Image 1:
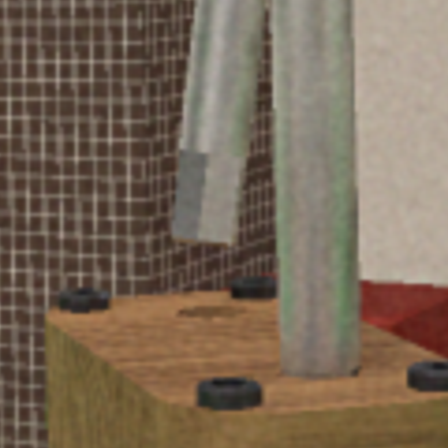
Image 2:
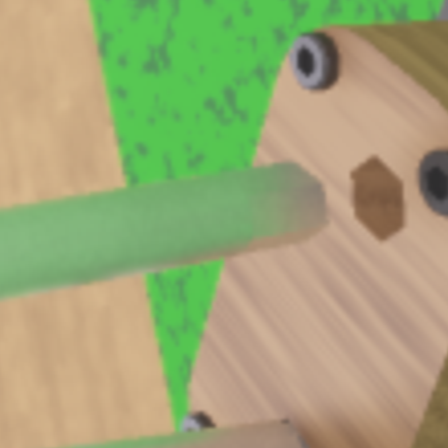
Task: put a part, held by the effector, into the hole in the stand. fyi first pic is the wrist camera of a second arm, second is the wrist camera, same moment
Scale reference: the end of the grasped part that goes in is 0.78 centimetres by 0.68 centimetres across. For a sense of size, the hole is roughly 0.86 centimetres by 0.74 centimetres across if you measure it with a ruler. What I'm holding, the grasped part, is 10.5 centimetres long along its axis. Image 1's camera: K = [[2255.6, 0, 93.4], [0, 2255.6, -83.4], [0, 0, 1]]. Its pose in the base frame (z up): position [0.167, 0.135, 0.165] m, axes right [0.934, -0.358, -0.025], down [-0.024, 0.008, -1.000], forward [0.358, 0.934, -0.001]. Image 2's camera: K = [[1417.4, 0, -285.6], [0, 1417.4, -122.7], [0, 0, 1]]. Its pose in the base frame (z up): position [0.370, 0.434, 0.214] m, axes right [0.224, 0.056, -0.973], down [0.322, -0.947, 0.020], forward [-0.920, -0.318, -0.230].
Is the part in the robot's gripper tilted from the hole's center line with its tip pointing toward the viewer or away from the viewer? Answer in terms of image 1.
Toward
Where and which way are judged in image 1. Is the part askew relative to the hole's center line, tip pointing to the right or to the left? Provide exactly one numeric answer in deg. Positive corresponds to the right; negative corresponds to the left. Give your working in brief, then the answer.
Tip at [203, 243]
20 mm back along its center line: [224, 63]
If it were straight, that would be at [199, 63]
The difference has a component of 25.1 px to the right
At about 9.02 px/mm, that's 25.1 / 9.02 = 2.8 mm
Its tail end leans asin(2.8 / 20) = 8° that way, so its tip points to the left
So: -8
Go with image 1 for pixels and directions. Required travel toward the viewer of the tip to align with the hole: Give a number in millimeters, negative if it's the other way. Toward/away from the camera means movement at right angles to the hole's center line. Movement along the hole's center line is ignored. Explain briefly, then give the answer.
Image 1: tip at [203, 243], hole at [212, 311]
Image 2: tip at [303, 200], hole at [377, 198]
Let g be the gap along the axis, d the offset away from image 1's camera, and s the offset to the right in image 1
s ≈ -0.8 mm
In image 1 it looks 7.5 mm out along the axis: 0.98 g + 0.17 d = 7.5
In image 2 it looks 6.6 mm out along the axis: 0.8 g - 0.51 d - 0.32 s = 6.6
Solving: g = 7.7 mm, d = -0.3 mm
So: -0.3
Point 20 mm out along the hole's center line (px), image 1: [207, 131]
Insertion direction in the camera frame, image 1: [0.03, 1.00, 0.00]
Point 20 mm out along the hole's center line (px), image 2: [194, 213]
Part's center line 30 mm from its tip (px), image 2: [46, 245]
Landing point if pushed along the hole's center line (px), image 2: [371, 194]
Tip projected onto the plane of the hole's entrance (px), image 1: [205, 312]
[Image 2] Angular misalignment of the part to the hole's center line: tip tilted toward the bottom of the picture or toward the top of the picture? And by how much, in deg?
Up, 4°
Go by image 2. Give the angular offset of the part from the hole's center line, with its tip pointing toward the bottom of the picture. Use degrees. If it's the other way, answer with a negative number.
-4
